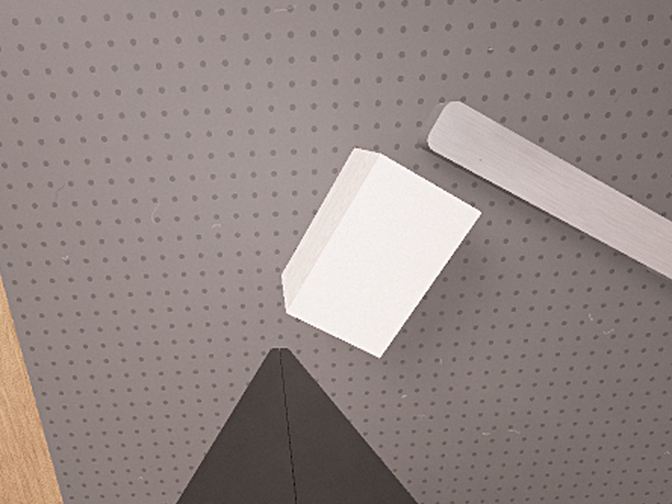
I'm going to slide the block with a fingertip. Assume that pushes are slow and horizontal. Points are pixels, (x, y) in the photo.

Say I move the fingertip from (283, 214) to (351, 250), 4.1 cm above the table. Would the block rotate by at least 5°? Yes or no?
No
